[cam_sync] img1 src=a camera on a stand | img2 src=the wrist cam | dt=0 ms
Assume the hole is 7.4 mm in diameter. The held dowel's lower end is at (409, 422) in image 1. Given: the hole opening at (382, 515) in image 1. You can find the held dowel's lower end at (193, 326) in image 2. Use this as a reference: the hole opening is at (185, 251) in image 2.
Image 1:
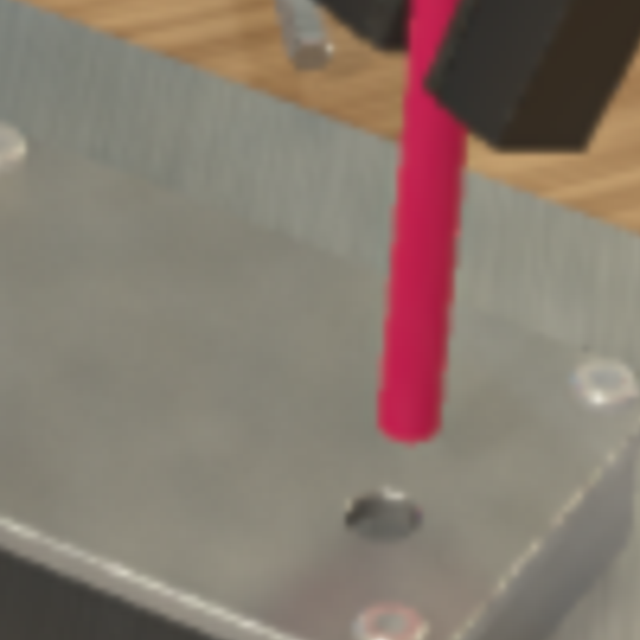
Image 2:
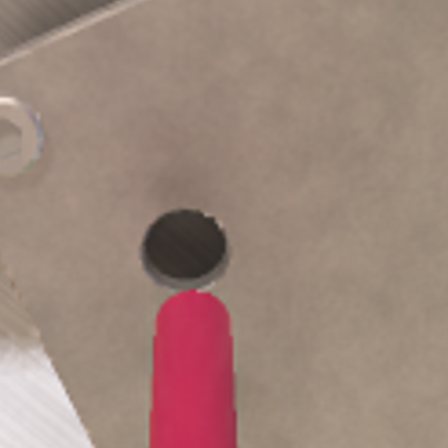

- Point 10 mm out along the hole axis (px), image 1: (386, 439)
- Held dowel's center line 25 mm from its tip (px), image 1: (426, 223)
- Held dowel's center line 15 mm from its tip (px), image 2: (193, 396)
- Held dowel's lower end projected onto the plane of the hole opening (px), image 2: (192, 287)
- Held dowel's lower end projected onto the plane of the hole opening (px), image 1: (404, 501)
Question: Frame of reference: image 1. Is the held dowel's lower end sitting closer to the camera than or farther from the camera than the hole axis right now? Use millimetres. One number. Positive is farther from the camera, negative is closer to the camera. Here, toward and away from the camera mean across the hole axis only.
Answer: 2.5
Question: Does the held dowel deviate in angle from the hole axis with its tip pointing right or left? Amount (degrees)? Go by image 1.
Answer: 1° left
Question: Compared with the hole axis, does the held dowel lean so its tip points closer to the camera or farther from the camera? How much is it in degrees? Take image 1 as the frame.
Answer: 1° closer
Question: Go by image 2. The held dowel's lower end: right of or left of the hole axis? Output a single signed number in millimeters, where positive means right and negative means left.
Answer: 0.6
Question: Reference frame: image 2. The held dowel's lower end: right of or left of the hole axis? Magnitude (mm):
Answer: 0.6 mm right
